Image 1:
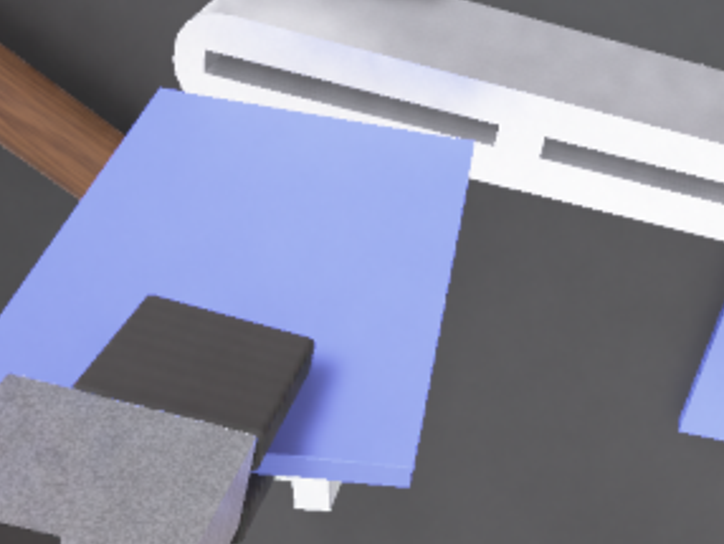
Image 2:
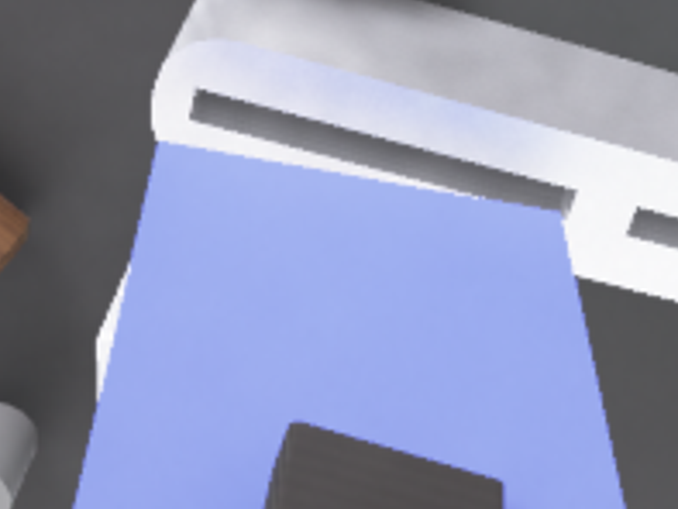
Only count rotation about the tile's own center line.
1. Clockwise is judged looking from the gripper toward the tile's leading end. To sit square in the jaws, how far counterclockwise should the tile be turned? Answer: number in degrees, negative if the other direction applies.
-6

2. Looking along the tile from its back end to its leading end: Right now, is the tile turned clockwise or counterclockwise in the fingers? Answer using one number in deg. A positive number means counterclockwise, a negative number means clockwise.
+6
